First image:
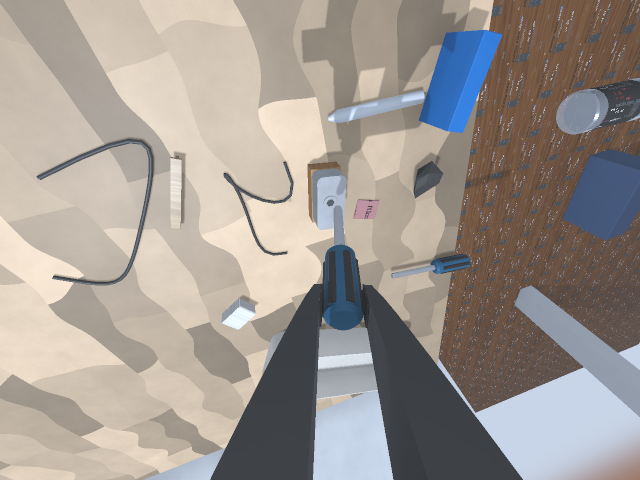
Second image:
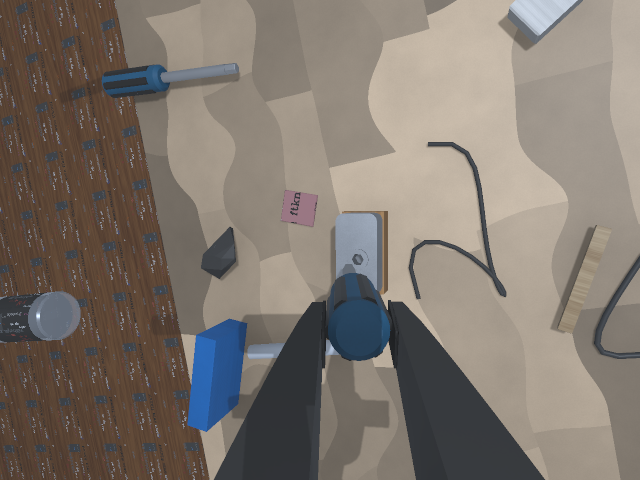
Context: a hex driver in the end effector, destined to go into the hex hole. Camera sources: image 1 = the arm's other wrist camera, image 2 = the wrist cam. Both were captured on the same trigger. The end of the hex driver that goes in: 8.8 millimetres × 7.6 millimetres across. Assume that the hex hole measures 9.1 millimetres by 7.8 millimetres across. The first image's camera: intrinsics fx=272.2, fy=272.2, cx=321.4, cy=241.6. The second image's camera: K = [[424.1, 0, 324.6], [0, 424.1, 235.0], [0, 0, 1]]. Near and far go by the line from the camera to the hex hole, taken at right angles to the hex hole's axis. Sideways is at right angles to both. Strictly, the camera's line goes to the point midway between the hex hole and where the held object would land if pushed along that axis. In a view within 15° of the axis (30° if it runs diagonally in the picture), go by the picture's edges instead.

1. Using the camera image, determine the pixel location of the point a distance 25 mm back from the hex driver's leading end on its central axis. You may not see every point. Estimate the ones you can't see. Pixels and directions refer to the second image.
(349, 276)

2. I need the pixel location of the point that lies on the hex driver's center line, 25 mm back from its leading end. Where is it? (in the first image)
(338, 221)

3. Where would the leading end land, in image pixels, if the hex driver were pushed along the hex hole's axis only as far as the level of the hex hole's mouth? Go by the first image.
(331, 199)

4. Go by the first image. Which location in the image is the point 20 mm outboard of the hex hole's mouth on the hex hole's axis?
(336, 211)

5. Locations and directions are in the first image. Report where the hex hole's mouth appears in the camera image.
(330, 202)

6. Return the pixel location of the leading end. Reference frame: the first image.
(337, 208)

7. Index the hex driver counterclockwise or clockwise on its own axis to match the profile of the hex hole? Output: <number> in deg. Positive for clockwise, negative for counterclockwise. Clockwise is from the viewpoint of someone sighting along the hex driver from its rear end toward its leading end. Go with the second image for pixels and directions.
0

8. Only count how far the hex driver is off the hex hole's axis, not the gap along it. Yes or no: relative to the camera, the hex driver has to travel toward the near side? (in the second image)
Yes

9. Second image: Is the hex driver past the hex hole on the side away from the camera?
Yes

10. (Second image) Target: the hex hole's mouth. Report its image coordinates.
(357, 259)

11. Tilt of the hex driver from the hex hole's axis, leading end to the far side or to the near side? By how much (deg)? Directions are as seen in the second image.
14° to the far side

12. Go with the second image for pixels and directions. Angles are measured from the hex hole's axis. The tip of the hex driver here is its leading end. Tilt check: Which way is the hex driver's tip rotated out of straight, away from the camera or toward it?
The tip is rotated 14° away from the camera.

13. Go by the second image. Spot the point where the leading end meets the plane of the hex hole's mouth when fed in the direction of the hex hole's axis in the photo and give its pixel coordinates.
(356, 264)

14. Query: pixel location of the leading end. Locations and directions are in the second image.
(348, 269)

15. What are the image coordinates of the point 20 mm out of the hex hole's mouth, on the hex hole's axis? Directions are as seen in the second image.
(350, 263)

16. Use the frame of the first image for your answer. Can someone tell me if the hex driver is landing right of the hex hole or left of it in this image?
It's landing right of it.

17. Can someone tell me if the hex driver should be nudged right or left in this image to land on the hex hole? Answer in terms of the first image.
It should be nudged left.
